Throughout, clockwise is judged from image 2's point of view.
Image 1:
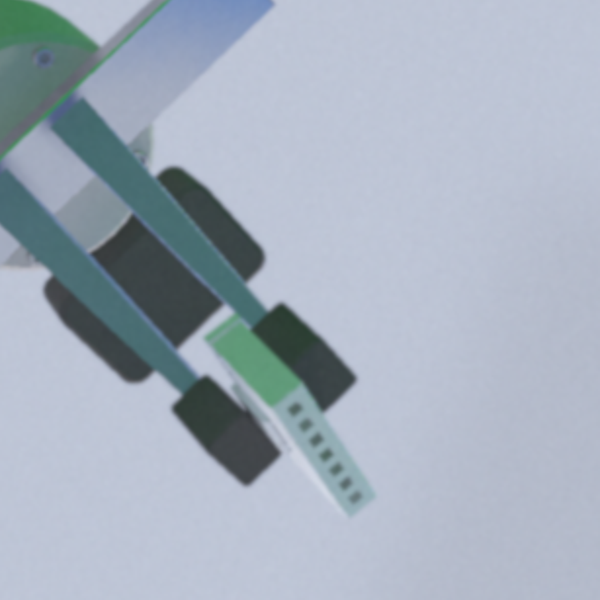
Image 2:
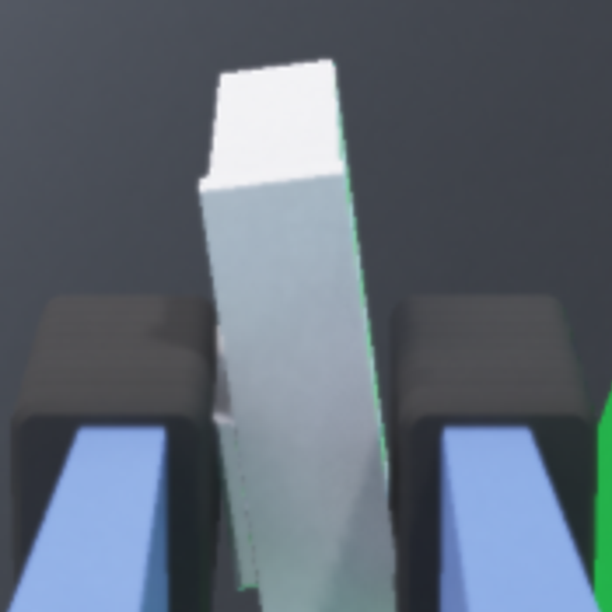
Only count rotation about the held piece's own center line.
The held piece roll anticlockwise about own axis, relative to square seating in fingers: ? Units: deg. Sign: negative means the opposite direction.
8
